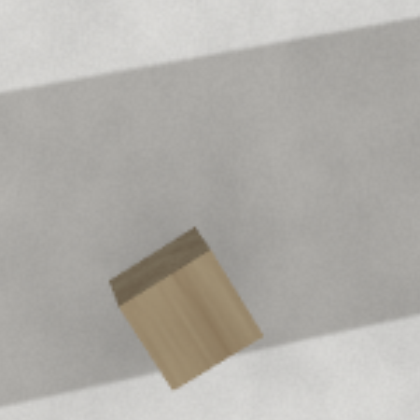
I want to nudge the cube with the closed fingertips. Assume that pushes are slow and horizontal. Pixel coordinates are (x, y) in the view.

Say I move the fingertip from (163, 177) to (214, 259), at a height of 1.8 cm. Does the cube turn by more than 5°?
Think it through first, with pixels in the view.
In the view, it goes mostly down.
The center of mass is at (184, 307). Projected to the push's height, it's at (188, 316).
The push's line passes right of the center of mass.
Pushing down, right of the center of mass, turns it clockwise.
Answer: Yes.
